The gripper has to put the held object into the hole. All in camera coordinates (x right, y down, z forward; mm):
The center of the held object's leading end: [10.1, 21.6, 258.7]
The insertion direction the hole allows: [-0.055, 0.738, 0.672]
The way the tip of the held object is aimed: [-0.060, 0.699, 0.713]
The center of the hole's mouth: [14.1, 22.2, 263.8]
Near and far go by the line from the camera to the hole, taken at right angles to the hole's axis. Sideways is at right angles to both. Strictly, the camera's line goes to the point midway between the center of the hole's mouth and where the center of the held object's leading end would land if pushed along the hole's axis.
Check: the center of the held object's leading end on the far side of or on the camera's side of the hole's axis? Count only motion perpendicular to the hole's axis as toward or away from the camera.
camera's side

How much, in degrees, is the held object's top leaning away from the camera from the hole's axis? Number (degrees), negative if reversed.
-3

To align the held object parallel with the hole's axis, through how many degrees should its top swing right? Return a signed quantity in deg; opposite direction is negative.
-1

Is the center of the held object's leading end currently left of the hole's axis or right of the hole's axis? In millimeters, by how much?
left, 4 mm
